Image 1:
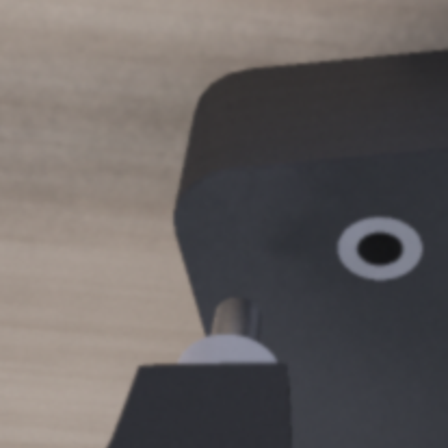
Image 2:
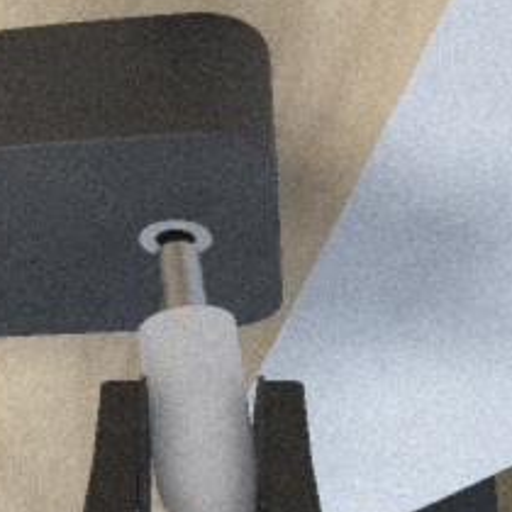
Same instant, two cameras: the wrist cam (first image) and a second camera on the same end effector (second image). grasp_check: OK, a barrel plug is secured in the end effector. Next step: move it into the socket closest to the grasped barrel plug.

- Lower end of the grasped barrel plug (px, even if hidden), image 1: (240, 311)
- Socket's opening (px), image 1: (380, 248)
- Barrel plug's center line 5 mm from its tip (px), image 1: (235, 339)
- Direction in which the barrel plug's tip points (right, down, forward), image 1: [0.00, -0.48, 0.88]
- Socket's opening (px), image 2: (175, 239)
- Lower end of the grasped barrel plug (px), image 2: (175, 247)
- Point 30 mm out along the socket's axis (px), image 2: (173, 439)
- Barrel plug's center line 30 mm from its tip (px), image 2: (208, 482)
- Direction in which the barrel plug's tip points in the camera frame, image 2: [-0.13, -0.92, 0.38]
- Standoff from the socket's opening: 10.7 mm
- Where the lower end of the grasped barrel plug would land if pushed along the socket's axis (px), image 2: (176, 175)
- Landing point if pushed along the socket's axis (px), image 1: (248, 248)

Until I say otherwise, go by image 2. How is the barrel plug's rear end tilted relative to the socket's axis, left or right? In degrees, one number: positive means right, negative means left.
+8

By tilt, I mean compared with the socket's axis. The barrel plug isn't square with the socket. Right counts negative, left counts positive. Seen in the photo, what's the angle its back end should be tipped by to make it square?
8°

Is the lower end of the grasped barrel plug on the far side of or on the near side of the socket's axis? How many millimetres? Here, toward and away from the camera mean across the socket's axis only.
Near side, 16.3 mm

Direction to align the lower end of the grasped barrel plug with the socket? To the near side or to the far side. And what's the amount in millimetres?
Far side, 16.3 mm
